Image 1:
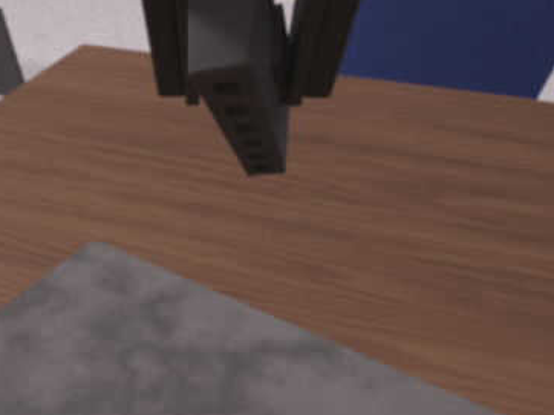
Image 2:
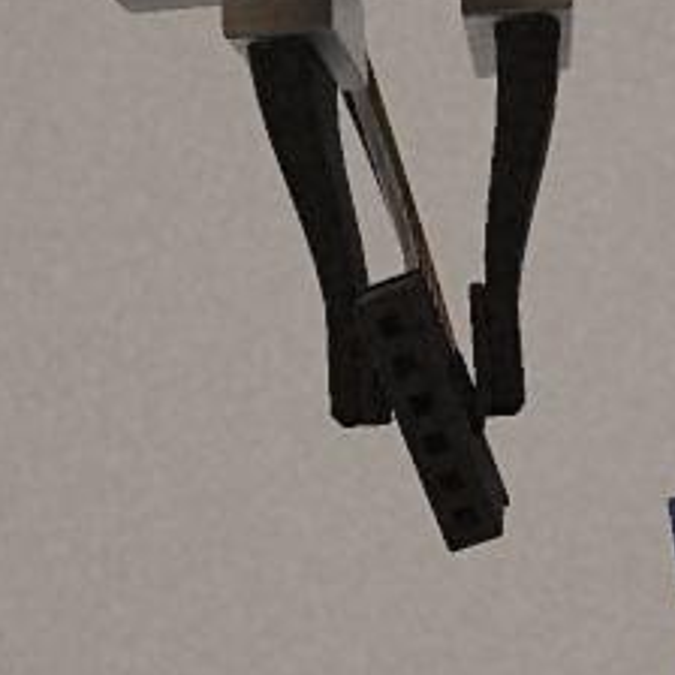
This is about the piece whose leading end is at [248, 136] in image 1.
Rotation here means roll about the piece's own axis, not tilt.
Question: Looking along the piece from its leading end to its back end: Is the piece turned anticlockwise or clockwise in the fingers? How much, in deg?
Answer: anticlockwise, 14.9 degrees
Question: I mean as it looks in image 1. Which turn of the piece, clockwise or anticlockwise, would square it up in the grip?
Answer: clockwise
